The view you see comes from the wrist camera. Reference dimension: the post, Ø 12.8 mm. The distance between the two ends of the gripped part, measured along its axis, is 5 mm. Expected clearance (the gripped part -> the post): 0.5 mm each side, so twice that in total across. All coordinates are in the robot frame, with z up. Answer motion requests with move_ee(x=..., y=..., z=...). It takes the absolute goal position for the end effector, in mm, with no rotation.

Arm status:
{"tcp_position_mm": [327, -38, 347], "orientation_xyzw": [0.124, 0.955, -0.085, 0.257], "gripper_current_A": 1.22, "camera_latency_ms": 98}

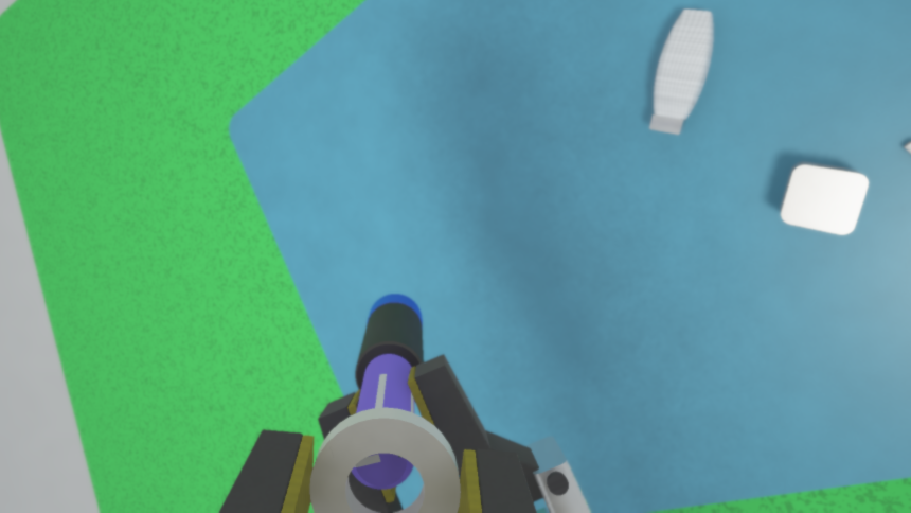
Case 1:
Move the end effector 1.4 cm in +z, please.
move_ee(x=327, y=-38, z=361)
